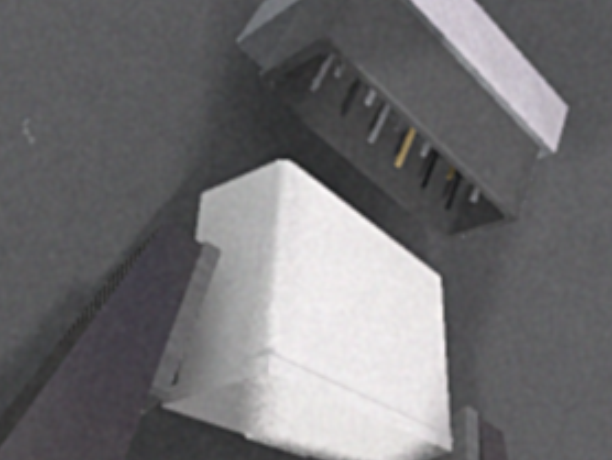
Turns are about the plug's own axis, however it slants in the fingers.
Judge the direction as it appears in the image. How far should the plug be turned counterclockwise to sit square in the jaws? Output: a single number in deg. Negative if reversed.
17
